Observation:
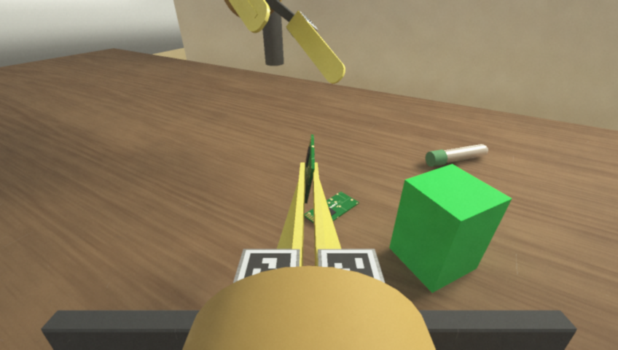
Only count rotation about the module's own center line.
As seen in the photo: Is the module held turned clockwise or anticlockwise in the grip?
clockwise

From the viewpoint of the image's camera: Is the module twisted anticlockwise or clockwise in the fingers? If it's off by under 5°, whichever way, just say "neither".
clockwise

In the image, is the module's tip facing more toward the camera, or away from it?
away

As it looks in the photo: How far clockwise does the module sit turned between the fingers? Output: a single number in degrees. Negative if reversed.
10.5

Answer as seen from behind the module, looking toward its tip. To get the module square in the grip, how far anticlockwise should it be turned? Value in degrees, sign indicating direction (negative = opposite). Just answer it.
10.5
